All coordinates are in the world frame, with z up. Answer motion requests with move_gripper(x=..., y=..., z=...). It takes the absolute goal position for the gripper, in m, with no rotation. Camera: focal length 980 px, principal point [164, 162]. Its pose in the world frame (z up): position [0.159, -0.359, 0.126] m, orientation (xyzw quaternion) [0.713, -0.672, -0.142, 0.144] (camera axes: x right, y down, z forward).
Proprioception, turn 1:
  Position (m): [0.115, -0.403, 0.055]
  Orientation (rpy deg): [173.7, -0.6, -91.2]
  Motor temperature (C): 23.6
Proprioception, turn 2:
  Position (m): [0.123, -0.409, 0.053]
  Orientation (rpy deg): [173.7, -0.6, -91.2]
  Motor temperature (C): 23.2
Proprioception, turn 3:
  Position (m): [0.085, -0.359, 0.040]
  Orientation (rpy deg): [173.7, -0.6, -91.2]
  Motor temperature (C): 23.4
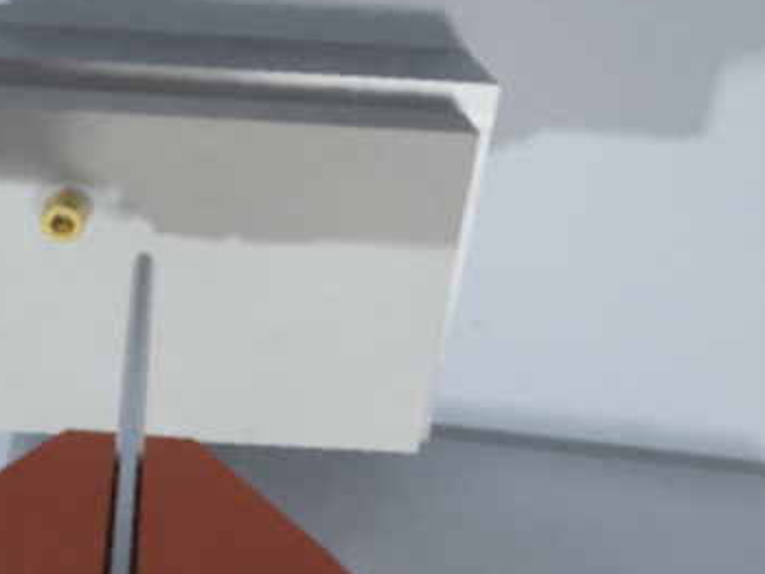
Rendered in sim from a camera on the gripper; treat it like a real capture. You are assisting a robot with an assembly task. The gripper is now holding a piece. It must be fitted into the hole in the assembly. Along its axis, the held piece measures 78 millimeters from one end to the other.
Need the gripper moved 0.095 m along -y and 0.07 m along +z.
move_gripper(x=0.085, y=-0.454, z=0.110)
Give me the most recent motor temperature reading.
23.4 C
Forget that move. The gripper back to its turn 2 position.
move_gripper(x=0.123, y=-0.409, z=0.053)
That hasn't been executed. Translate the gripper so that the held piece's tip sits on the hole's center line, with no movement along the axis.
move_gripper(x=0.088, y=-0.346, z=0.040)
